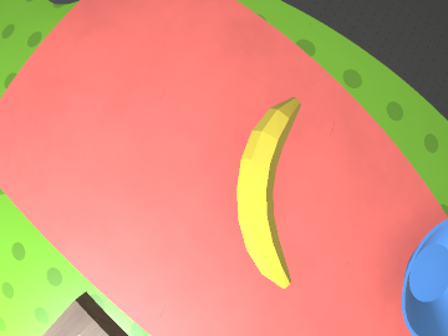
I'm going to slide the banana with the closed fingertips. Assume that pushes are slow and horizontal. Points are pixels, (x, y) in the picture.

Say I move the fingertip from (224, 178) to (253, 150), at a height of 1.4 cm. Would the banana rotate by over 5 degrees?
Yes
